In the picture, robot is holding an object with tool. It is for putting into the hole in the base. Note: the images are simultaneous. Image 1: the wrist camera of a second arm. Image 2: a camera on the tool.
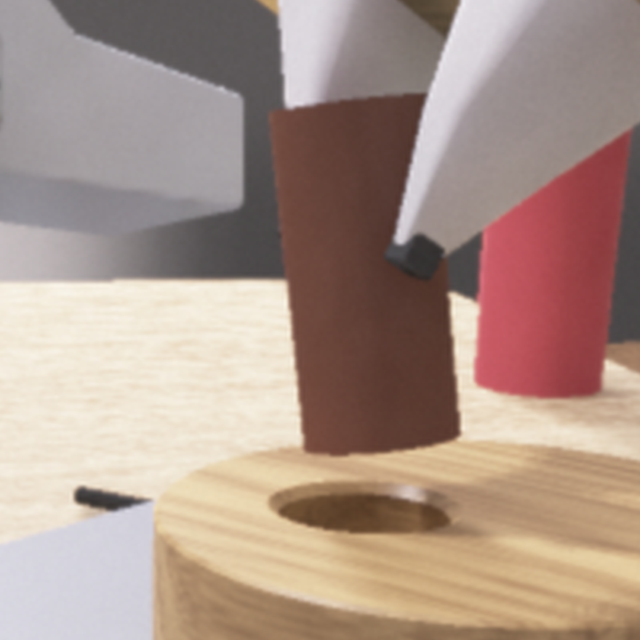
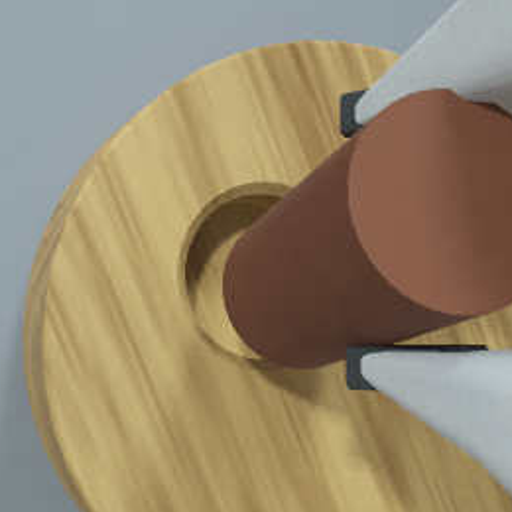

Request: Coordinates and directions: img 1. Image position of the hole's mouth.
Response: (365, 506)
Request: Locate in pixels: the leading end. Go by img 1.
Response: (382, 441)
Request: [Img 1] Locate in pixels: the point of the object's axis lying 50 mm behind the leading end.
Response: (355, 149)
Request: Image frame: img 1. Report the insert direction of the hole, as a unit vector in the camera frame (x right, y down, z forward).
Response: [-0.03, 0.95, 0.30]
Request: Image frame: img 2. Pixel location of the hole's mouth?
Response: (268, 275)
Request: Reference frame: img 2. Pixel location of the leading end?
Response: (299, 290)
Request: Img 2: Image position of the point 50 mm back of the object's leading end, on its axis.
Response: (429, 216)
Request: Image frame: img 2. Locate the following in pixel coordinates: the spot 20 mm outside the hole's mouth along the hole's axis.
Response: (312, 270)
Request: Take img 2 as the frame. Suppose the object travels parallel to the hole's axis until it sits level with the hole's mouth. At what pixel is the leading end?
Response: (272, 292)
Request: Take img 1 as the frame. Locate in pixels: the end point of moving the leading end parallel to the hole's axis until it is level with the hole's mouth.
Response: (378, 509)
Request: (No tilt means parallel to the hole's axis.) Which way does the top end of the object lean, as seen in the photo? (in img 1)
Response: Left
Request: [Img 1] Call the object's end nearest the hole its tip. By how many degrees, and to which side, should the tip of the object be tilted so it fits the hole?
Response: 8° to the left
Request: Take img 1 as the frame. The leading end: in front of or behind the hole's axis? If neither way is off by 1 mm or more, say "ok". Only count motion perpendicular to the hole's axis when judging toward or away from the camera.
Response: In front
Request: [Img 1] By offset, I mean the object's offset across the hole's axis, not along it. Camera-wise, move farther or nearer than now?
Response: Farther
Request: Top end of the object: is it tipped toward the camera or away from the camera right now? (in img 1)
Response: away
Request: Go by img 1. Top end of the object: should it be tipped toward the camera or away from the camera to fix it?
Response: toward
